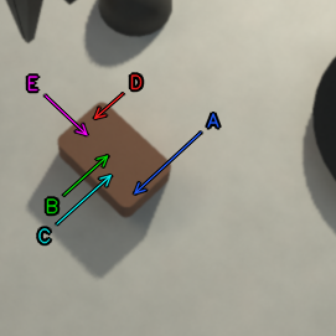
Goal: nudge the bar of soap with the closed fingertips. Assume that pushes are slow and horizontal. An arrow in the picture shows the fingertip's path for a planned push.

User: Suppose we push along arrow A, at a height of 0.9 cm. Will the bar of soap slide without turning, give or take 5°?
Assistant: No.
